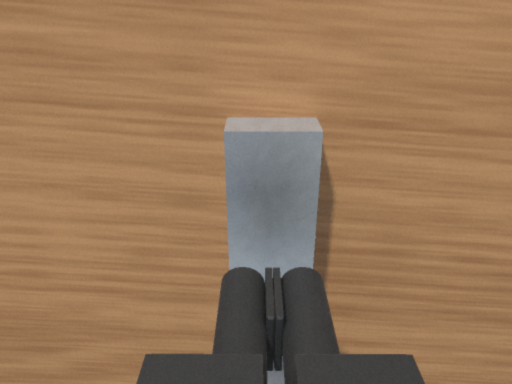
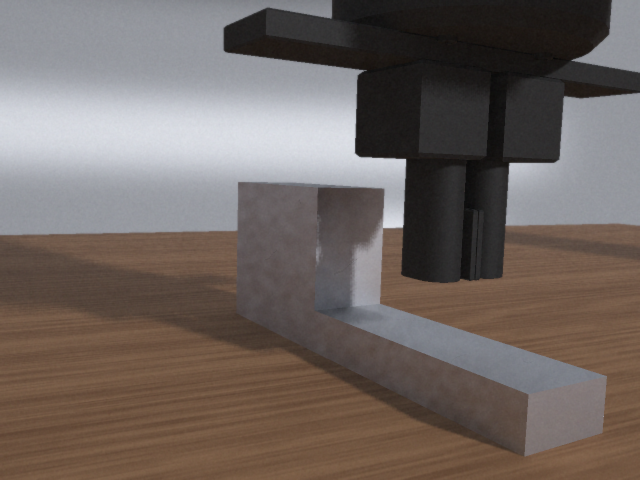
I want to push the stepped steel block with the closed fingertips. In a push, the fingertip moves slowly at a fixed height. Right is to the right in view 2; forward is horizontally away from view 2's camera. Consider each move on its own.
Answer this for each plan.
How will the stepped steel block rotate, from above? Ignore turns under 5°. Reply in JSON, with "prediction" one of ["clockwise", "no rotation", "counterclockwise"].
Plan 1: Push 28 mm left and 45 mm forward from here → {"prediction": "no rotation"}
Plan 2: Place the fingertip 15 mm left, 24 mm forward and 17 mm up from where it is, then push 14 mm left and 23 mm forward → {"prediction": "no rotation"}
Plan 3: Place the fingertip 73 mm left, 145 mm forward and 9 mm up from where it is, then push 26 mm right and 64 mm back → {"prediction": "no rotation"}
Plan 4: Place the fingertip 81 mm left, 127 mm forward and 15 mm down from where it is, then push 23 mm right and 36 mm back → {"prediction": "no rotation"}
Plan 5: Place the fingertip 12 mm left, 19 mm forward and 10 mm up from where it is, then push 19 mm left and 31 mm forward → {"prediction": "no rotation"}
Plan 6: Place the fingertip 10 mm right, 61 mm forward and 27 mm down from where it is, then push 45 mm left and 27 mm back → {"prediction": "clockwise"}
